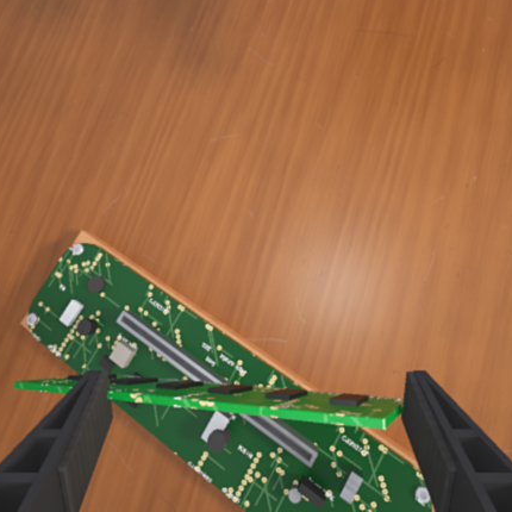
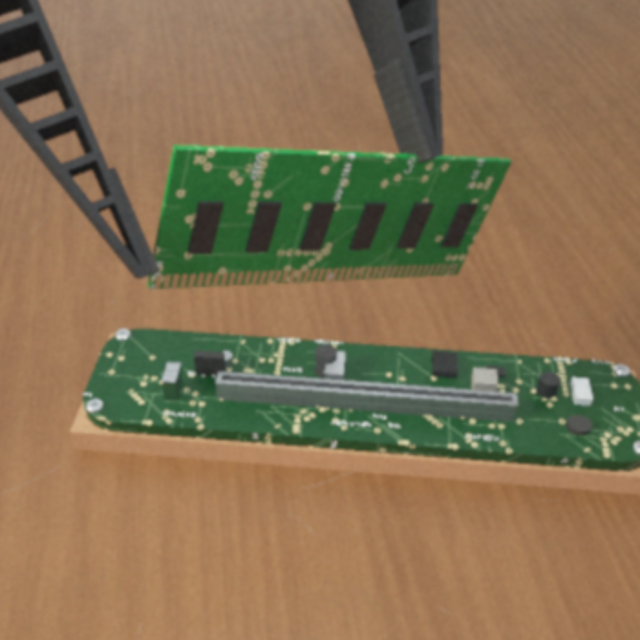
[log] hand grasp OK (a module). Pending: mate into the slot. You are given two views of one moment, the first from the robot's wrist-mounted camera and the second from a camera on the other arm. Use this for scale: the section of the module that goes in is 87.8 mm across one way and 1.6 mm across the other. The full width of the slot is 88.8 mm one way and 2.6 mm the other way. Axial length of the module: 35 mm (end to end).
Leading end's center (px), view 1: (238, 387)
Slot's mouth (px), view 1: (209, 382)
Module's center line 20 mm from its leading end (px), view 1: (200, 394)
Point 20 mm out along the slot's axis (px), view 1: (193, 394)
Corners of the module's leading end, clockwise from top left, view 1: (116, 374), (398, 397), (398, 405), (115, 380)
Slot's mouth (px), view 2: (365, 388)
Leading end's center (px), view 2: (317, 280)
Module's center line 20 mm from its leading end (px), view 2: (341, 210)
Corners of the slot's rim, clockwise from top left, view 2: (226, 375), (508, 395), (509, 401), (224, 380)
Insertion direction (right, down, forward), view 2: [-0.01, 0.72, 0.70]
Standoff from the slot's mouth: 51 mm
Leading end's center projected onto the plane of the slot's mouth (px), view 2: (312, 427)
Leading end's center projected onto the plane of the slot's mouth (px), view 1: (266, 359)
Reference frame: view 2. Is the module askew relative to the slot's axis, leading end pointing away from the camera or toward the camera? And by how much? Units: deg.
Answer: 1.8 deg toward
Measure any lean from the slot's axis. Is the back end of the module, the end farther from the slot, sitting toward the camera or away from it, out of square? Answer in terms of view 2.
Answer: Away from it
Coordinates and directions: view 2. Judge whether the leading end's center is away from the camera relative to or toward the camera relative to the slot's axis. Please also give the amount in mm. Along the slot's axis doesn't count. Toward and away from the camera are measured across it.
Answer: 19 mm toward
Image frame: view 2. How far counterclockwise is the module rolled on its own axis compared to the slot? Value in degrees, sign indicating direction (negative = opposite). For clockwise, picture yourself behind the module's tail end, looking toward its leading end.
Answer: 31.0
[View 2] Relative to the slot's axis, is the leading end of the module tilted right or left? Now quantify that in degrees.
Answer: 14.9 deg left
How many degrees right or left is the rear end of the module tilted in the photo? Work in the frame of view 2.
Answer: 14.9° right.
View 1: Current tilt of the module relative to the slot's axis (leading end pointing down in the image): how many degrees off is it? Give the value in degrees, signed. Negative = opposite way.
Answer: 5.9
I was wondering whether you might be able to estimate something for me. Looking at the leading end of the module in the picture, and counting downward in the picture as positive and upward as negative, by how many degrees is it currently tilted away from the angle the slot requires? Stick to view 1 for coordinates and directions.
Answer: +5.9°
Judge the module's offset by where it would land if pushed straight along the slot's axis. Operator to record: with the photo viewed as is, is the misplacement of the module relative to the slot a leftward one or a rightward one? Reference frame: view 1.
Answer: Rightward
